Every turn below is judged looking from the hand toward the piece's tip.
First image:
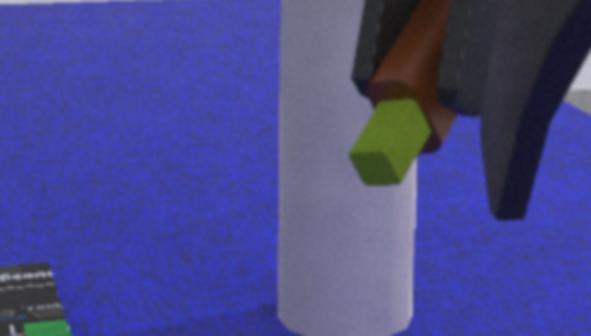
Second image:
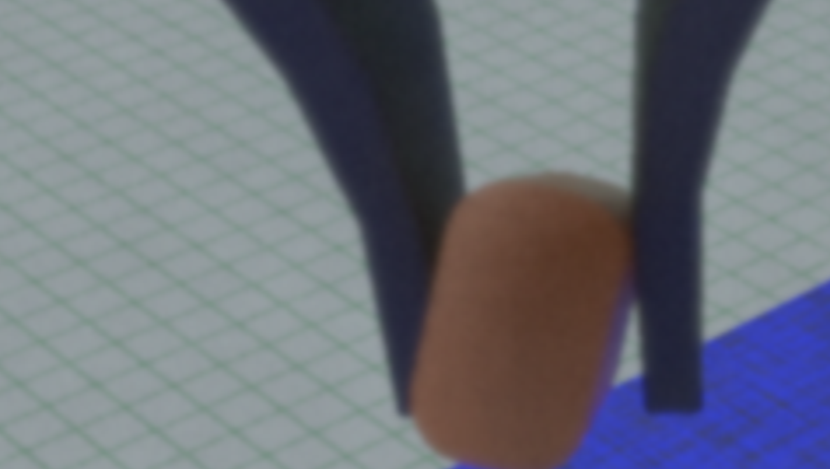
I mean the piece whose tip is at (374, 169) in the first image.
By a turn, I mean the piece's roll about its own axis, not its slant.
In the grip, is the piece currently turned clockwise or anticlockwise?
Clockwise

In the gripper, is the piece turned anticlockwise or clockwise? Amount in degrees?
14° clockwise
